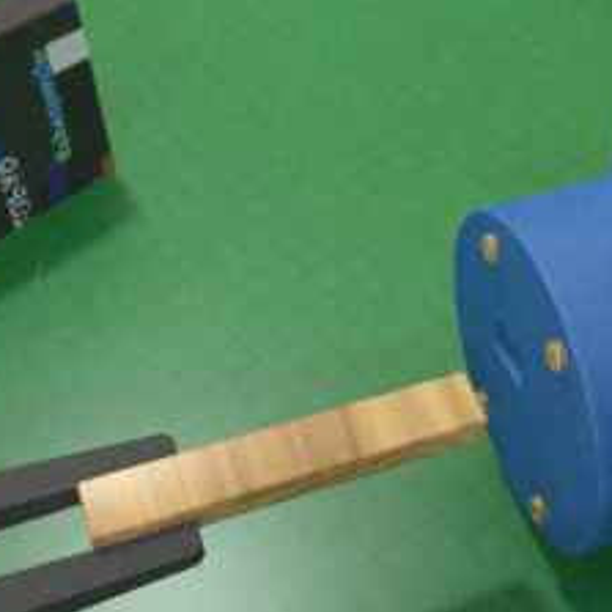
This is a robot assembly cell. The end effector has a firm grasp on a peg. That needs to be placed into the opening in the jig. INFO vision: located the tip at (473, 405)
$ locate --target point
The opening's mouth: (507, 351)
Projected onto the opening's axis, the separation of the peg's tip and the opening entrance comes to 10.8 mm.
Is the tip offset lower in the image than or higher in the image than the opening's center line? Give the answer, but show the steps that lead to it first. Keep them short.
Tip at (473, 405), opening at (507, 351)
Gap along the axis ≈ 10.8 mm
Pushed straight in, it lands at (521, 390)
Its miss has a component of 41.6 px down in the image
Scale that way ≈ 4.78 px/mm
Offset = 41.6 / 4.78 = 8.7 mm
=> Lower
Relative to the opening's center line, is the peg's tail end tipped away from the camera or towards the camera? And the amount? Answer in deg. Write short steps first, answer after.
If it were straight, the peg would be seen about 75° from end-on
It's seen about 71° from end-on
Its tail end leans 75 - 71 = 4° towards the camera, so its tip points away from the camera
=> 4 degrees towards
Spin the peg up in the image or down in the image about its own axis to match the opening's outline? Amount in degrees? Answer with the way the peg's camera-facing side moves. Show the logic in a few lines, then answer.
Across its tip, its midline runs from (462, 382) to (485, 428)
Matched to the opening, that would run from (462, 384) to (485, 426)
So it's rolled about 7° down in the image
=> 7 degrees up
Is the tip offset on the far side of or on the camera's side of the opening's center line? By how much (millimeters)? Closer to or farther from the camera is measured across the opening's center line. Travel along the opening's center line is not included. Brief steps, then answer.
Tip at (473, 405), opening at (507, 351)
Gap along the axis ≈ 10.8 mm
Pushed straight in, it lands at (521, 390)
Its miss has a component of 1.7 px towards the camera
Scale that way ≈ 1.42 px/mm
Offset = 1.7 / 1.42 = 1.2 mm
=> 1.2 mm to the camera's side
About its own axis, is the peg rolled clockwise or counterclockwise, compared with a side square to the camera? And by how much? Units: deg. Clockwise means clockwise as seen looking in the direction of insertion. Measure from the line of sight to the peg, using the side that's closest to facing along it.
29 degrees counterclockwise
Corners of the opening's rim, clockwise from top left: (495, 314), (522, 360), (519, 388), (494, 343)
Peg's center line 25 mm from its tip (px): (360, 439)
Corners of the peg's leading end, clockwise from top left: (464, 372), (488, 419), (482, 438), (460, 392)
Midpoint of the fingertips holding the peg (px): (189, 494)
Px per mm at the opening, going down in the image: 4.7
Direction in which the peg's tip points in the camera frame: [0.92, -0.22, 0.34]
